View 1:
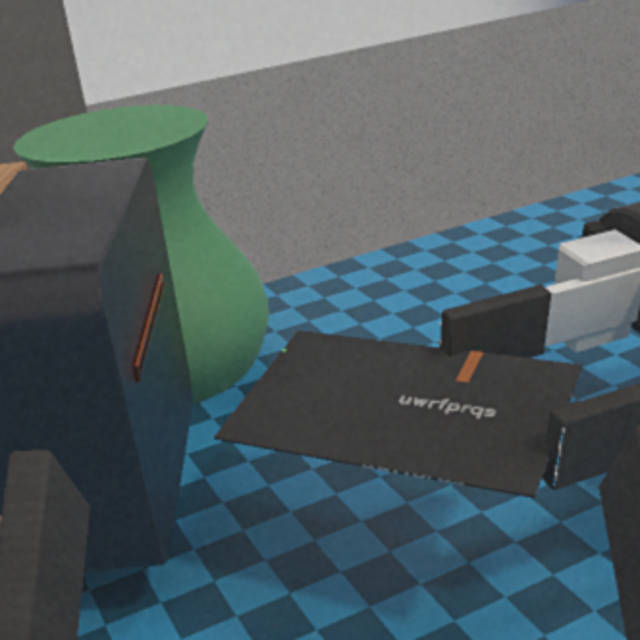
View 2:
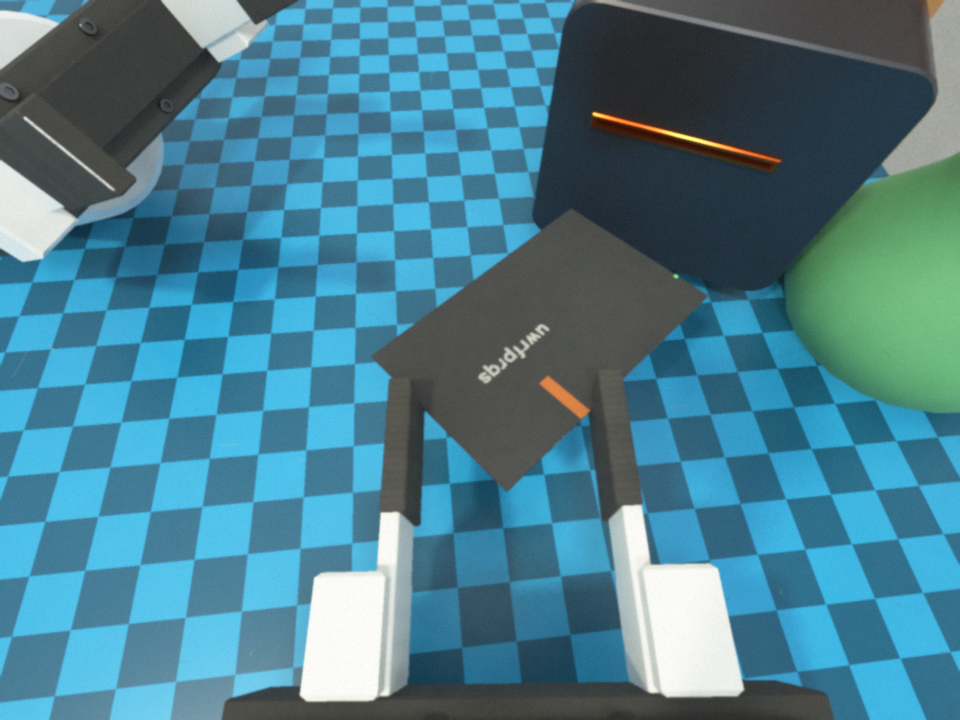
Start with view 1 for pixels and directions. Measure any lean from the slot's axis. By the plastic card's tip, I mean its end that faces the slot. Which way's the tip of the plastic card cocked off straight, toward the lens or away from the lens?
Away
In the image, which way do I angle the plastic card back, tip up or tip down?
Tip down
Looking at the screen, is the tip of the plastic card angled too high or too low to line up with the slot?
Too high
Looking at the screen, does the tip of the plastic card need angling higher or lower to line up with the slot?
Lower
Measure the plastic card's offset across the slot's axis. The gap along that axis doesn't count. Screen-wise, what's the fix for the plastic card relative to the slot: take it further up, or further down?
Take it further up on the screen.
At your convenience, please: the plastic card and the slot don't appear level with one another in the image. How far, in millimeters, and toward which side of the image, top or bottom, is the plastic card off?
Toward the bottom, 19 mm
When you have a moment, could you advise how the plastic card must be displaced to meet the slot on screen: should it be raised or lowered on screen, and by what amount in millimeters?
Raised, 19 mm
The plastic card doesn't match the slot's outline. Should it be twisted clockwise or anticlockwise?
clockwise
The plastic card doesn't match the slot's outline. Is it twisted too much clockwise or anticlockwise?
anticlockwise
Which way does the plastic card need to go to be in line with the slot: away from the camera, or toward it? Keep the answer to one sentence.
It needs to go toward the camera.
